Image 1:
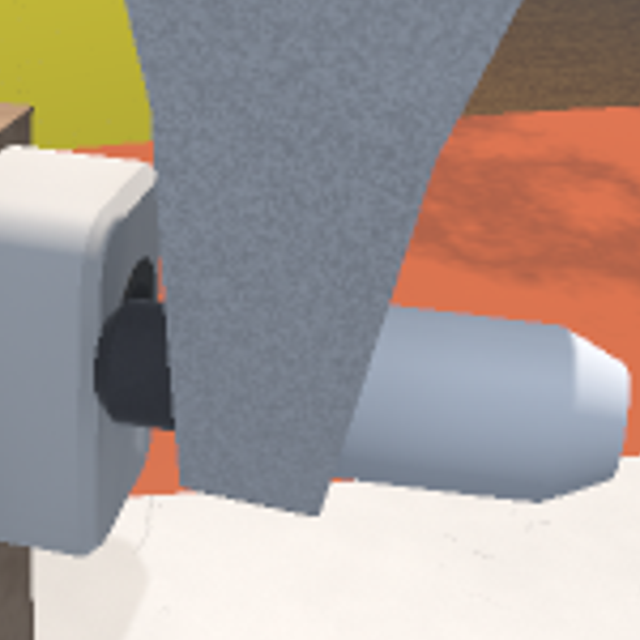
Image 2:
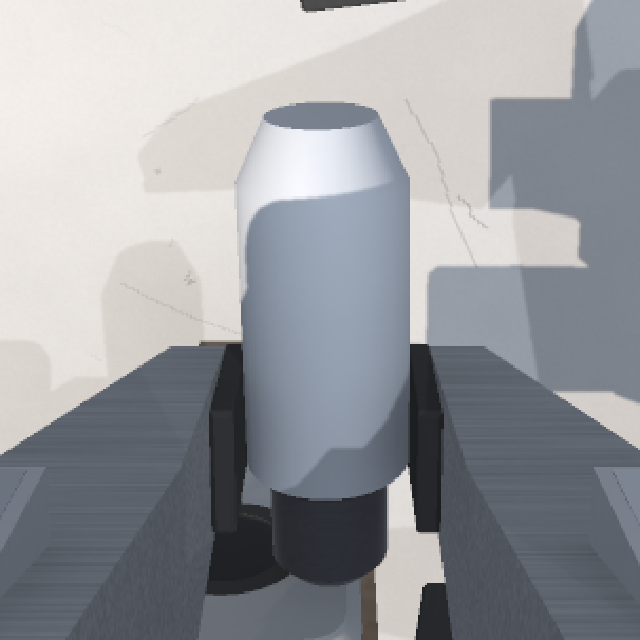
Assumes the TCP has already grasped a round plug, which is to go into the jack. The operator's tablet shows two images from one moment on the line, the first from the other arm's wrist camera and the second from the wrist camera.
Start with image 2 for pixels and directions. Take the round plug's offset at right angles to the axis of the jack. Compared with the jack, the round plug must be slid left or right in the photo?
Left
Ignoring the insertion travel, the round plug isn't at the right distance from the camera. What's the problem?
It's too close to the camera.
